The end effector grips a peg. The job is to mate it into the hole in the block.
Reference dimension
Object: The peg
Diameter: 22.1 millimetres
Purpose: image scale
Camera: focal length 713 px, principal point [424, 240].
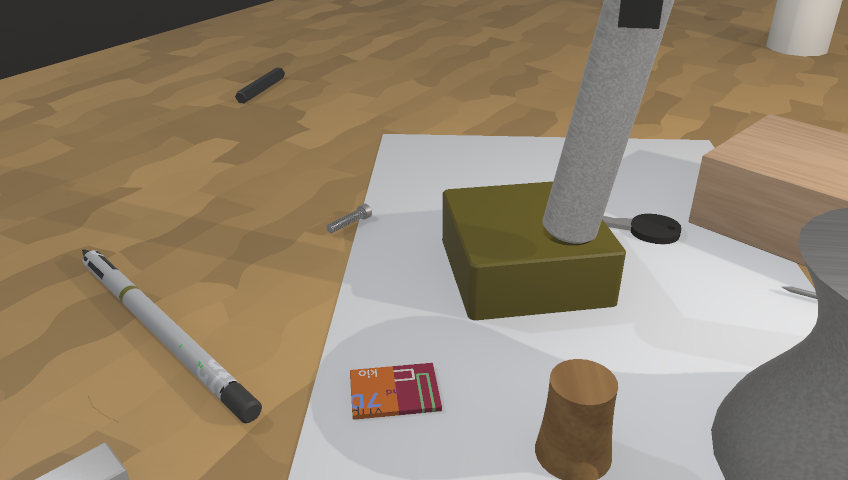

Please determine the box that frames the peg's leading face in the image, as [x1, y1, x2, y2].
[546, 219, 590, 243]

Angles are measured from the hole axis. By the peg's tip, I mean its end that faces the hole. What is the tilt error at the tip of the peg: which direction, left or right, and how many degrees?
Left, 9°

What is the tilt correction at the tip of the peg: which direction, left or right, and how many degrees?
Right, 9°

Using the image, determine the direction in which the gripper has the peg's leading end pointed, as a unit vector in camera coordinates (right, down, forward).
[-0.15, 0.84, 0.53]

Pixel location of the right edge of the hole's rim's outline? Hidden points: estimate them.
[594, 235]

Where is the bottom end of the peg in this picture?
[568, 231]

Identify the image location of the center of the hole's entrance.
[568, 232]

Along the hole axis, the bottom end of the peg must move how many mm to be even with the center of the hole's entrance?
12 mm

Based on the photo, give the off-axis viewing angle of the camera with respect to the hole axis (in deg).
60°

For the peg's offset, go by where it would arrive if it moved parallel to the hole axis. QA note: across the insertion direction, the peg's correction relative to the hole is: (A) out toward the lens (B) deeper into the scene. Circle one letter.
B

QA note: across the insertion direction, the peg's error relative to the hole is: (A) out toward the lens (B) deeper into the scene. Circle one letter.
A

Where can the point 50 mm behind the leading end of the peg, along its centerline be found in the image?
[603, 115]

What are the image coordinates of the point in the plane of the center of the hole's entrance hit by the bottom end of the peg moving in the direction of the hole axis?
[565, 257]

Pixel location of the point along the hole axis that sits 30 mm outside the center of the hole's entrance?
[576, 169]
